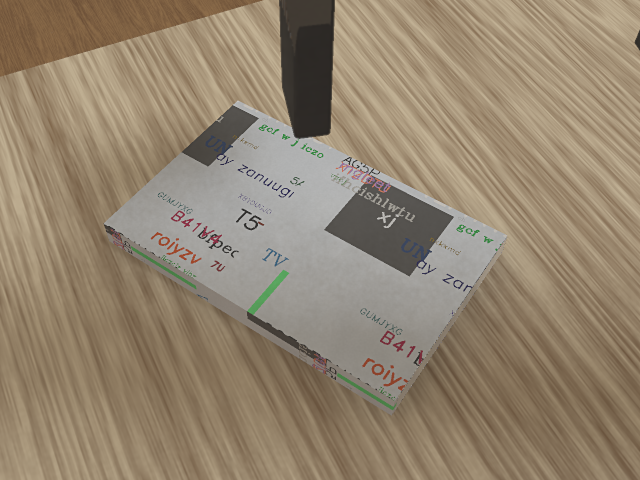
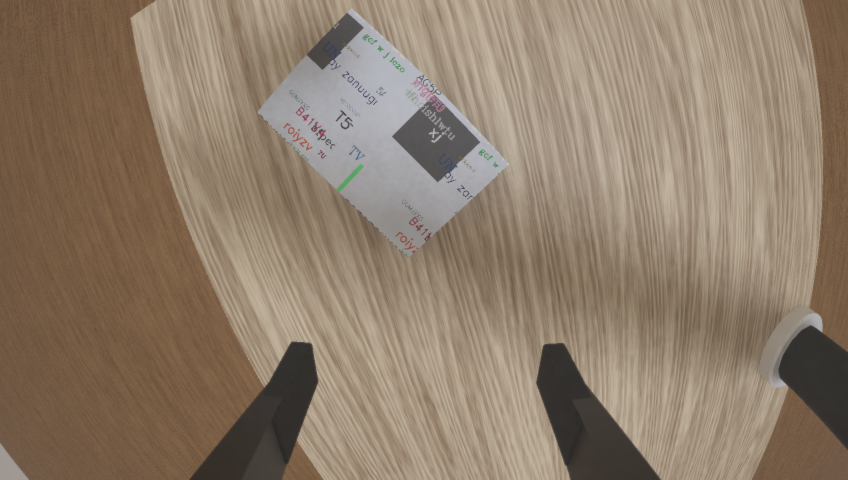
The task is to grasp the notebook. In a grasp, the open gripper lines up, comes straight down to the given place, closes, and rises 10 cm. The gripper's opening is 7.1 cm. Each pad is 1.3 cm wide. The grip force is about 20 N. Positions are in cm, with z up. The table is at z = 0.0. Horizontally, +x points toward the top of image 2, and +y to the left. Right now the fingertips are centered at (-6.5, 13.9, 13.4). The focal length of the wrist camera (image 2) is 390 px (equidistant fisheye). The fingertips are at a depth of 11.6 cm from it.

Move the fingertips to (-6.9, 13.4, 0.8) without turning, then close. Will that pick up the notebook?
No.
